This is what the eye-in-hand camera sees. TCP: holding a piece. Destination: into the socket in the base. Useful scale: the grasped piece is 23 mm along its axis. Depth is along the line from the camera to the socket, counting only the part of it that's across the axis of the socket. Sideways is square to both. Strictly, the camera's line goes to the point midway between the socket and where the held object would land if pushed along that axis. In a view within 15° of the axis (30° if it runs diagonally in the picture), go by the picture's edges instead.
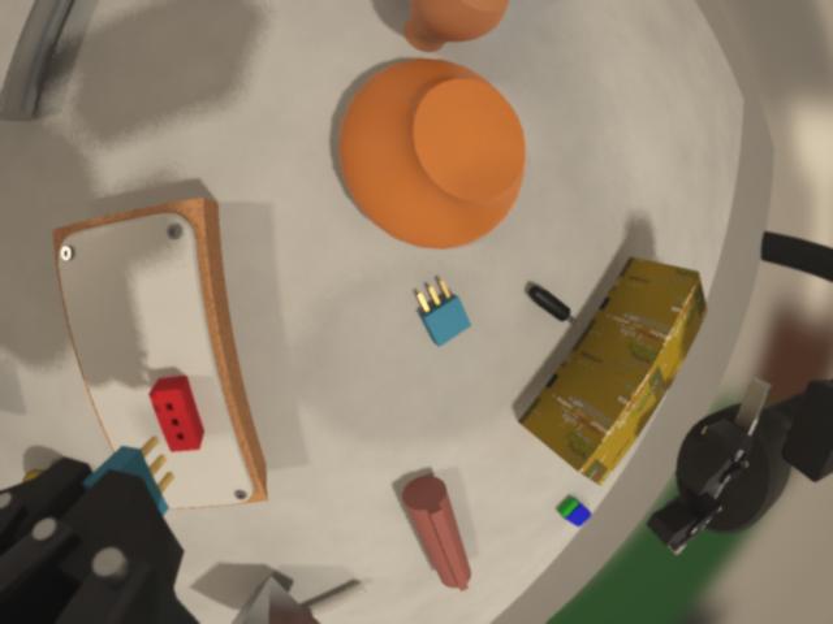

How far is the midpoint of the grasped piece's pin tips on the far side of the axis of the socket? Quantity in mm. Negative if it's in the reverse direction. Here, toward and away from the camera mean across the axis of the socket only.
-4.0

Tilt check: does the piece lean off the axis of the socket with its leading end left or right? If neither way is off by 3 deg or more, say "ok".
Right

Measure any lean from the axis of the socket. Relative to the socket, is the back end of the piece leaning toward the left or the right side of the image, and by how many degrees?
Toward the left side, 16 degrees

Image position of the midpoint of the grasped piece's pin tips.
[163, 457]

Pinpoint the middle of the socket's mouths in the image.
[174, 422]

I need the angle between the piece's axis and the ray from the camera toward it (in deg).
53

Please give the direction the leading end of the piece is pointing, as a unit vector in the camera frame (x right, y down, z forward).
[-0.06, -0.22, 0.97]

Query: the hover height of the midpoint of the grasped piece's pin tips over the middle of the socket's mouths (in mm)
20.3

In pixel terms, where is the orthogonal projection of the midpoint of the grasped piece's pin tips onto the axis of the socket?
[157, 466]

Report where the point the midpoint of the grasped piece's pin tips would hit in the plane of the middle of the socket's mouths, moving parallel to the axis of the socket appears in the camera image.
[180, 413]
